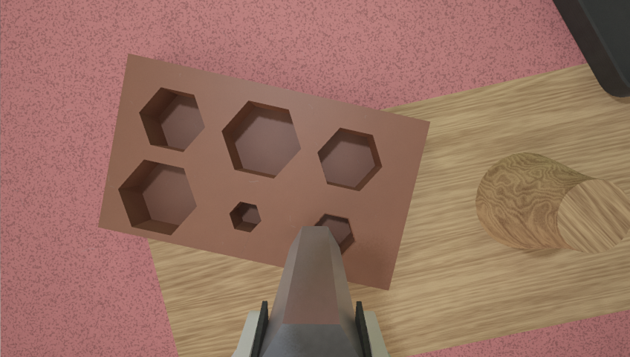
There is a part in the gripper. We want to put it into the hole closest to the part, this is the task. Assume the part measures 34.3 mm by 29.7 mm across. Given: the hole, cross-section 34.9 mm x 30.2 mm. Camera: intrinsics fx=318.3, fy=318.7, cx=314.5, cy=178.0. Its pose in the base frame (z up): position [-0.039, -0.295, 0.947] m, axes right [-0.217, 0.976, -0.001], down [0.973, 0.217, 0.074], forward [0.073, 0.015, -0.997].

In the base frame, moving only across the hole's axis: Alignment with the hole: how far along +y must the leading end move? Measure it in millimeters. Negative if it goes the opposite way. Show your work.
Move right ≈ 13.0 mm, along [-0.22, 0.98, 0.00]
Move down in the image ≈ -3.4 mm, along [0.98, 0.22, 0.00]
y: 13.0 × 0.98 + -3.4 × 0.22 = 12.0 mm
=> 12.0
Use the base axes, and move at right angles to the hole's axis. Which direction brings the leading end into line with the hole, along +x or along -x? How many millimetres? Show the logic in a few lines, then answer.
Move right ≈ 13.0 mm, along [-0.22, 0.98, 0.00]
Move down in the image ≈ -3.4 mm, along [0.98, 0.22, 0.00]
x: 13.0 × -0.22 + -3.4 × 0.98 = -6.2 mm
=> -x, 6.2 mm
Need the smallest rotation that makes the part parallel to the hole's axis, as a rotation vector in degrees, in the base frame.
[0, -1, 0]
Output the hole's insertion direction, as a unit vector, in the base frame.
[0.00, 0.00, -1.00]
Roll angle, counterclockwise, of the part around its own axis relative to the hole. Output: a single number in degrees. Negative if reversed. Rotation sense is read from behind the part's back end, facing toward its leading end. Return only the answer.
12
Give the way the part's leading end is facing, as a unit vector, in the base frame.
[-0.01, 0.01, -1.00]
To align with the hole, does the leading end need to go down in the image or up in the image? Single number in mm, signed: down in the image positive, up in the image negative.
-3.4
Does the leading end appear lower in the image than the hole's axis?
yes
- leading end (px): [314, 247]
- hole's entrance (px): [332, 236]
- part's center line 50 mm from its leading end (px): [313, 274]
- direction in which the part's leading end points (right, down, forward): [0.01, -0.08, 1.00]
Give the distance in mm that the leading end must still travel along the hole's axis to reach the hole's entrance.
Hard to tell when looking along the axis: about 5 to 30 mm. A side view would settle it.
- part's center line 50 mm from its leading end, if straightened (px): [314, 274]
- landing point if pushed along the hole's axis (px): [314, 240]
